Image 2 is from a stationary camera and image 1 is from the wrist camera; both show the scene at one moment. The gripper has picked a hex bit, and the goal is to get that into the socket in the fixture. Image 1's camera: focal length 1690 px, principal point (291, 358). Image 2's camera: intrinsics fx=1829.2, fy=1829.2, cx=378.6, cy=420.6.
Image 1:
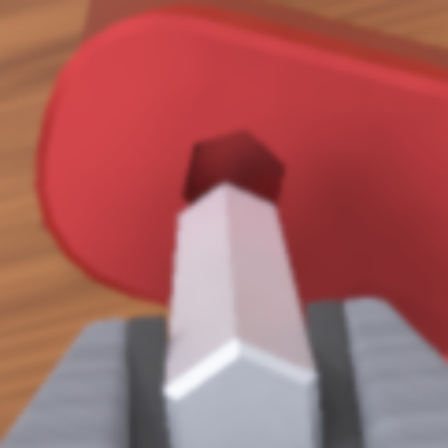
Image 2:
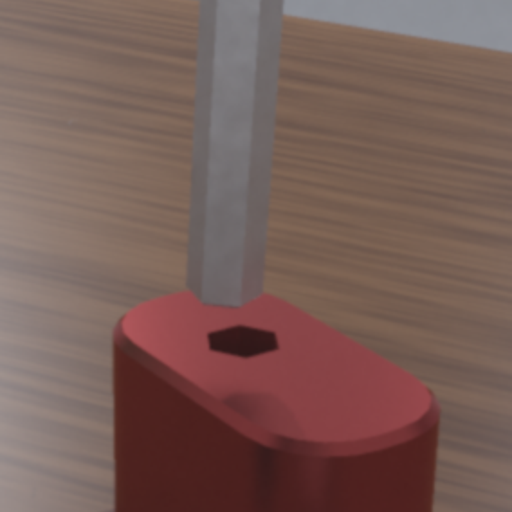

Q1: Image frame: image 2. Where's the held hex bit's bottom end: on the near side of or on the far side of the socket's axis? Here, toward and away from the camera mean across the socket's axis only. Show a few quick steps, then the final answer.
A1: Tip at (224, 294), socket at (242, 341)
Gap along the axis ≈ 7.9 mm
Pushed straight in, it lands at (223, 350)
Its miss has a component of 9.5 px to the near side
Scale that way ≈ 3.26 px/mm
Offset = 9.5 / 3.26 = 2.9 mm
Final answer: near side
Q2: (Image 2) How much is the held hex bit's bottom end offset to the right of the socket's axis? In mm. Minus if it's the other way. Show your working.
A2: Tip at (224, 294), socket at (242, 341)
Gap along the axis ≈ 7.9 mm
Pushed straight in, it lands at (223, 350)
Its miss has a component of 19.7 px left
Scale that way ≈ 7.69 px/mm
Offset = 19.7 / 7.69 = 2.6 mm
Final answer: -2.6
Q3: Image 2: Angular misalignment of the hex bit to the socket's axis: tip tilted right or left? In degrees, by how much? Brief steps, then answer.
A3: Tip at (224, 294)
30 mm back along its center line: (237, 69)
If it were straight, that would be at (227, 64)
The difference has a component of 9.8 px right
At about 8.38 px/mm, that's 9.8 / 8.38 = 1.2 mm
Its tail end leans asin(1.2 / 30) = 2° that way, so its tip points left
Final answer: 2 degrees left
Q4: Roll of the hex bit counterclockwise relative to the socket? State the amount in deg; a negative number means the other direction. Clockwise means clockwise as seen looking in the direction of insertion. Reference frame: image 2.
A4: 20
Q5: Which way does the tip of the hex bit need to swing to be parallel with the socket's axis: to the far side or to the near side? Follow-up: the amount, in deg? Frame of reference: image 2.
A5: 3 degrees to the near side
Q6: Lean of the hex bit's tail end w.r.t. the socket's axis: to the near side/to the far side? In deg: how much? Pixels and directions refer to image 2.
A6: 3 degrees to the near side
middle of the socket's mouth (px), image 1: (233, 182)
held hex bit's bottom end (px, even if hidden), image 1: (229, 236)
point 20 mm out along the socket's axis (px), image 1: (222, 213)
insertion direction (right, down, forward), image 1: [0.01, -0.23, 0.97]
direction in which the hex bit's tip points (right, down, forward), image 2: [-0.10, 0.86, 0.50]
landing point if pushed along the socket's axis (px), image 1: (233, 223)
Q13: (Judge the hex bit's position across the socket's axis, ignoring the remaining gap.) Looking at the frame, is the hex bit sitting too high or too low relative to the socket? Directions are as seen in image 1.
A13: Too low
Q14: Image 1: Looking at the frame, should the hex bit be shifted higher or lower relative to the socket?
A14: Higher
